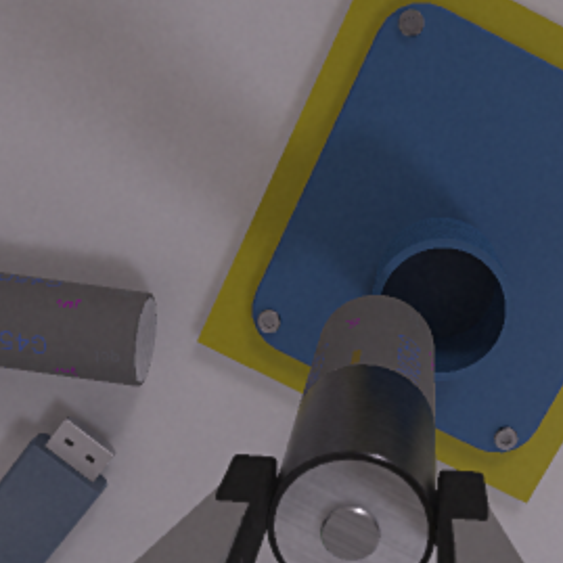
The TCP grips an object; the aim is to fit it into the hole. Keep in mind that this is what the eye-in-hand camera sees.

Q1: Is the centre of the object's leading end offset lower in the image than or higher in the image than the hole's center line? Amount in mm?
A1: lower, 5.6 mm
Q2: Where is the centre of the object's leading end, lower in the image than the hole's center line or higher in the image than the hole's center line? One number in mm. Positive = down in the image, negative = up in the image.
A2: 5.6
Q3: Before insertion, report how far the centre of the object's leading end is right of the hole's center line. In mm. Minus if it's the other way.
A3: -11.8
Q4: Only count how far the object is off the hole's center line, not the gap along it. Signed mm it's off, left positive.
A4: 11.8 mm
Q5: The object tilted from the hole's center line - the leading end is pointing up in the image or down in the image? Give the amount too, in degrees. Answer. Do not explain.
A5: up, 5°
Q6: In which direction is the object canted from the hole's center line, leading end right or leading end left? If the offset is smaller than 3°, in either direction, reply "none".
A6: none
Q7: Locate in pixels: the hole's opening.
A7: (441, 311)
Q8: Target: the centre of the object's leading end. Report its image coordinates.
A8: (376, 350)
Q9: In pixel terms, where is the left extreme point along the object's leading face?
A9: (318, 349)
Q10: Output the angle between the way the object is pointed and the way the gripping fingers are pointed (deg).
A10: 4°
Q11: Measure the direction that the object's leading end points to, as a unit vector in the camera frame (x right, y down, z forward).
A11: [0.08, -0.39, 0.92]
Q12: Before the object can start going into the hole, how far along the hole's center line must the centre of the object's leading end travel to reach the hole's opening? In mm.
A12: Can't tell exactly from nearly end-on: roughly 0 to 20 mm. A side view would settle it.
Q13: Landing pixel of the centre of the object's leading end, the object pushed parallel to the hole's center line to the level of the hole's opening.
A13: (378, 339)
